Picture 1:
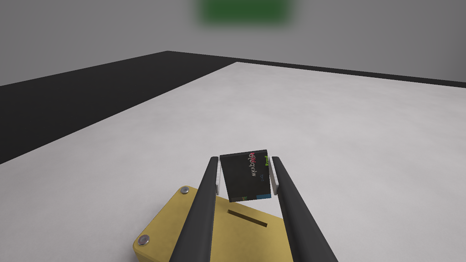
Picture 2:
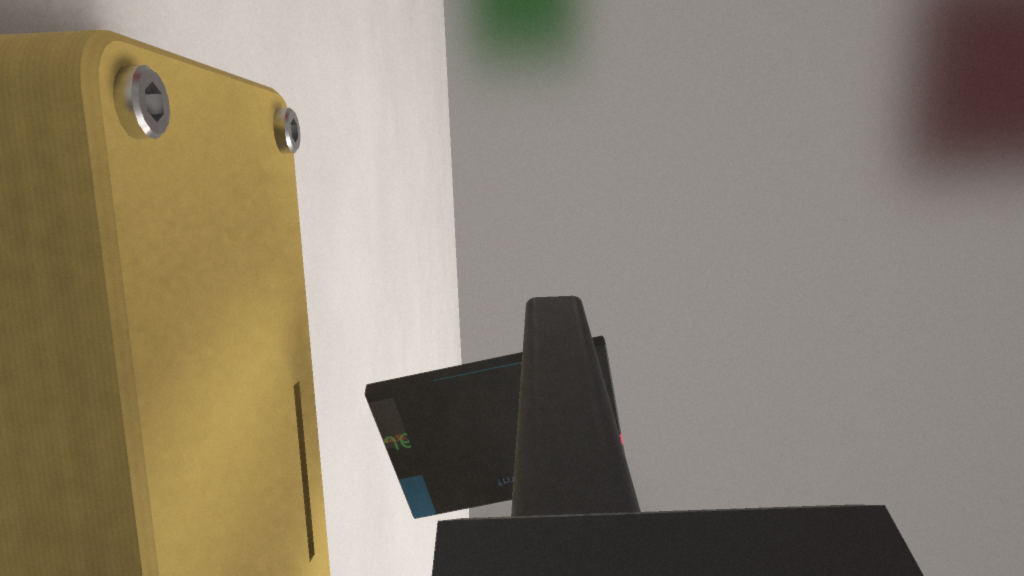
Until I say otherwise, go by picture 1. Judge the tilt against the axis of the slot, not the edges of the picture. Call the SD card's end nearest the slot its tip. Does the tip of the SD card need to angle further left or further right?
Further left

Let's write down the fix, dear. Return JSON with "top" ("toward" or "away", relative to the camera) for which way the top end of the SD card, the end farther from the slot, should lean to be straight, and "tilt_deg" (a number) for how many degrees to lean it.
{"top": "toward", "tilt_deg": 3}

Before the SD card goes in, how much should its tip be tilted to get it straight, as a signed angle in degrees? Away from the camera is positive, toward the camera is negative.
+3°

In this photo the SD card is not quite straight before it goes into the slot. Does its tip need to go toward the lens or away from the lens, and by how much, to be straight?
Away from the lens, 3°

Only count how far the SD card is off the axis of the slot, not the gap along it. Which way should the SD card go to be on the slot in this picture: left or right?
left

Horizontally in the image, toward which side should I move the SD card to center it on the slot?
The left.

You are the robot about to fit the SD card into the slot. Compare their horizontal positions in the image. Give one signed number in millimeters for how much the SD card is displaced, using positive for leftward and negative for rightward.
-1.4 mm

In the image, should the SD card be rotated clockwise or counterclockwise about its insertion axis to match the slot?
clockwise

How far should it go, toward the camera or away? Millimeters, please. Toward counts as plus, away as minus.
+4.9 mm

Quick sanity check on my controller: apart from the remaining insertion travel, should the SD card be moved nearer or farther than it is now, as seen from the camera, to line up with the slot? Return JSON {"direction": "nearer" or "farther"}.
{"direction": "nearer"}

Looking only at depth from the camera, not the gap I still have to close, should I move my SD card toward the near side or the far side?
Toward the near side.
